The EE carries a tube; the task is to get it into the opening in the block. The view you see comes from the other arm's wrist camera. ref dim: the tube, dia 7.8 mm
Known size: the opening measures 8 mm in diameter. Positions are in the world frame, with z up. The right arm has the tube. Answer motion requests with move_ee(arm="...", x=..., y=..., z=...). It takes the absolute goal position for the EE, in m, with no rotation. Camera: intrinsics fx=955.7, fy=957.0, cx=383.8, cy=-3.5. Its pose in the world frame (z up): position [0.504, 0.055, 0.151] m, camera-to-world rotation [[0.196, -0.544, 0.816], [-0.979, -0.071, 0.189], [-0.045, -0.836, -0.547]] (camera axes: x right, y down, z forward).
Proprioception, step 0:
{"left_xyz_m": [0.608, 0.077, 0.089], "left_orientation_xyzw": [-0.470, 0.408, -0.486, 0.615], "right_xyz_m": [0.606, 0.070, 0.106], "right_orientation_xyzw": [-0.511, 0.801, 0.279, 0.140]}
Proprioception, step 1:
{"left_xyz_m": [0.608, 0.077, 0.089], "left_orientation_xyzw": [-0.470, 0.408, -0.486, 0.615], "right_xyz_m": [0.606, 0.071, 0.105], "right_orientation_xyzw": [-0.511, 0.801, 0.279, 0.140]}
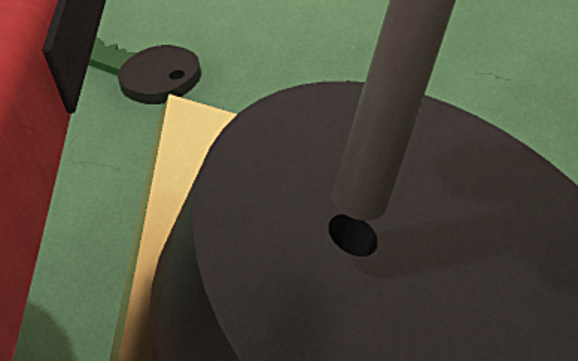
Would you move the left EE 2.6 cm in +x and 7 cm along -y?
move_ee(arm="left", x=0.634, y=0.007, z=0.089)
